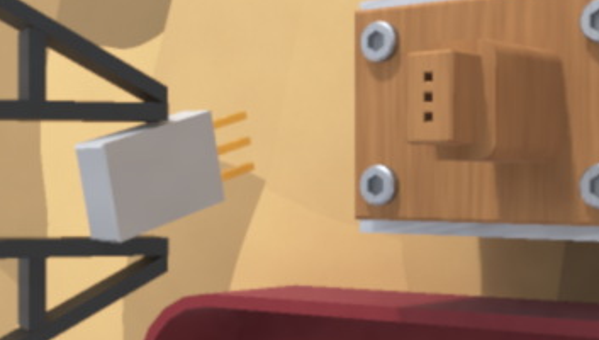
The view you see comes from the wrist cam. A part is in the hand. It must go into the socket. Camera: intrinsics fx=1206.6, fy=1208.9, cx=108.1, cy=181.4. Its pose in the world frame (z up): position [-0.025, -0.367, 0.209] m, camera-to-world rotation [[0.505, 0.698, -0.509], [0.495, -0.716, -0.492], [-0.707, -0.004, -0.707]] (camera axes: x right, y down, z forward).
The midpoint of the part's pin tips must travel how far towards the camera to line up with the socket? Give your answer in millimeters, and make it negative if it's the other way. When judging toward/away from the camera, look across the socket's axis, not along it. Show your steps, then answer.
Tip at (247, 140), socket at (428, 97)
Gap along the axis ≈ 43.7 mm
Pushed straight in, it lands at (468, 150)
Its miss has a component of 45.3 px towards the camera
Scale that way ≈ 7.21 px/mm
Offset = 45.3 / 7.21 = 6.3 mm
Answer: -6.3
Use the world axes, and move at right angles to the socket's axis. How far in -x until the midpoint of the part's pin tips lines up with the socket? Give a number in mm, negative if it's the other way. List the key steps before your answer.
Move down in the image ≈ -6.3 mm, along [0.62, -0.78, 0.00]
Move away from the camera ≈ 6.3 mm, along [-0.78, -0.62, 0.00]
x: -6.3 × 0.62 + 6.3 × -0.78 = -8.8 mm
Answer: 8.8
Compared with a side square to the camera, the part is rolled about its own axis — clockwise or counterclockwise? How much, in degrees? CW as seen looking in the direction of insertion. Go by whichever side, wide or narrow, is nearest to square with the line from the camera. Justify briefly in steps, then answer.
Across its tip, its midline runs from (242, 111) to (251, 169)
Square to the camera, that would run from (237, 112) to (257, 168)
So it's rolled about 14° clockwise
Answer: 14° clockwise
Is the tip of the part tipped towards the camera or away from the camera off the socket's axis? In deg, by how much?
2° away
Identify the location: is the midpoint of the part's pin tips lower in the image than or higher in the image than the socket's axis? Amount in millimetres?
6.3 mm lower
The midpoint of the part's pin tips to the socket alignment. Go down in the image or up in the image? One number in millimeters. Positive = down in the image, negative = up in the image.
-6.3
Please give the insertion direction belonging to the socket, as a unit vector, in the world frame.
[0.00, 0.00, -1.00]
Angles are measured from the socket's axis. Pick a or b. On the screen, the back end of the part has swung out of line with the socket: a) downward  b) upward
a
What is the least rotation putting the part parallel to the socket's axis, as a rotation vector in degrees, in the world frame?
[-10, -10, 0]
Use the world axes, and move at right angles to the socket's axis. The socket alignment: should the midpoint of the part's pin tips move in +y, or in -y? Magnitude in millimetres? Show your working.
Move down in the image ≈ -6.3 mm, along [0.62, -0.78, 0.00]
Move away from the camera ≈ 6.3 mm, along [-0.78, -0.62, 0.00]
y: -6.3 × -0.78 + 6.3 × -0.62 = 1.0 mm
Answer: 1.0 mm +y
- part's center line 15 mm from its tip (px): (146, 176)
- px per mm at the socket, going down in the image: 7.9
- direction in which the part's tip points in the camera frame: [0.68, -0.24, 0.69]
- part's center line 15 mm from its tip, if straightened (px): (142, 135)
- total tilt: 14°
